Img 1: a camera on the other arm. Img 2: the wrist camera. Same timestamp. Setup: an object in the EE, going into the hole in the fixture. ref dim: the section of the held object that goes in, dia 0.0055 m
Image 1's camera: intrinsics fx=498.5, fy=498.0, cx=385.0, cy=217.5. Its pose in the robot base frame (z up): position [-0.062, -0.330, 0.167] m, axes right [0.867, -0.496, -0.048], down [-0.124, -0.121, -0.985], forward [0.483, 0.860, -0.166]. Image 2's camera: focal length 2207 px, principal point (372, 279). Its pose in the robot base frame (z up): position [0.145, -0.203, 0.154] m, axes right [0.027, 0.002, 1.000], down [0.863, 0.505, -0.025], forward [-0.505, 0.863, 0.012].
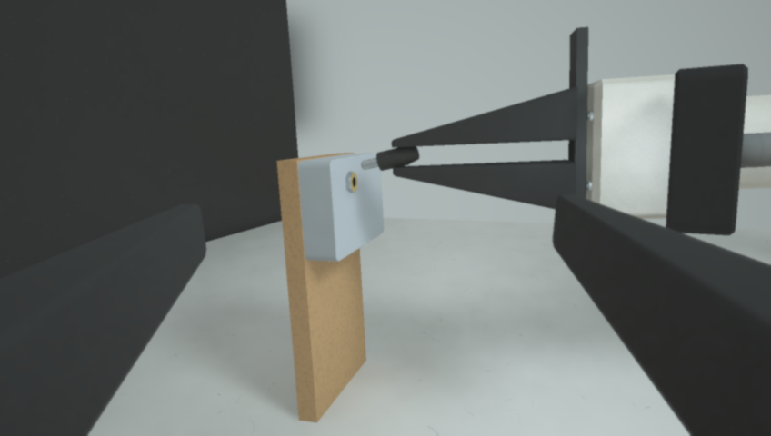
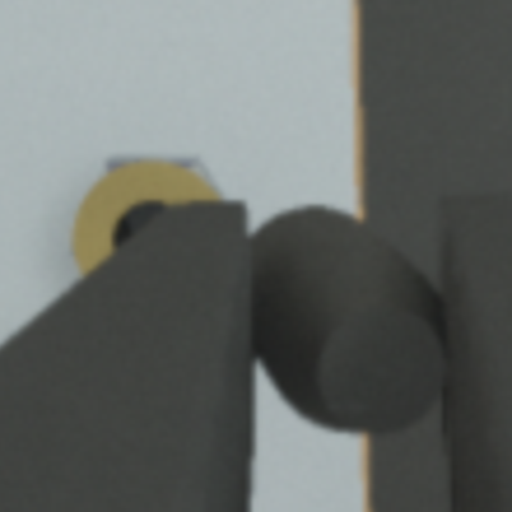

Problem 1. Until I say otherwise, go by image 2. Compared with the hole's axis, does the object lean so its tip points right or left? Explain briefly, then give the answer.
Tip at (284, 257)
30 mm back along its center line: (370, 357)
If it were straight, that would be at (272, 364)
The difference has a component of 98.0 px right
At about 18.27 px/mm, that's 98.0 / 18.27 = 5.4 mm
Its rear end leans asin(5.4 / 30) = 10° that way, so its tip points left
=> left

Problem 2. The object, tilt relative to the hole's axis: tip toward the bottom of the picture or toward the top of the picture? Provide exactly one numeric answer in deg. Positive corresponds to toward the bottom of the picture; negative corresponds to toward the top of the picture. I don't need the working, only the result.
0
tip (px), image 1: (362, 165)
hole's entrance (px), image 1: (354, 182)
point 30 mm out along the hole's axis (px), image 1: (404, 181)
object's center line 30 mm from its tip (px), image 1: (411, 154)
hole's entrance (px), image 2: (153, 240)
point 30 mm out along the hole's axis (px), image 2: (110, 338)
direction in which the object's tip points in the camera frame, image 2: [-0.20, -0.19, 0.96]
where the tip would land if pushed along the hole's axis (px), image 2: (286, 241)
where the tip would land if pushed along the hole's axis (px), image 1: (353, 165)

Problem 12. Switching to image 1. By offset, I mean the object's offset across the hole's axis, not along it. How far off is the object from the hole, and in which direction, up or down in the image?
9.4 mm up

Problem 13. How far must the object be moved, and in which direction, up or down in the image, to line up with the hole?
9.4 mm down

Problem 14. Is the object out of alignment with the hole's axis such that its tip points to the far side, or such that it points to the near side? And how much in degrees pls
far side, 1°
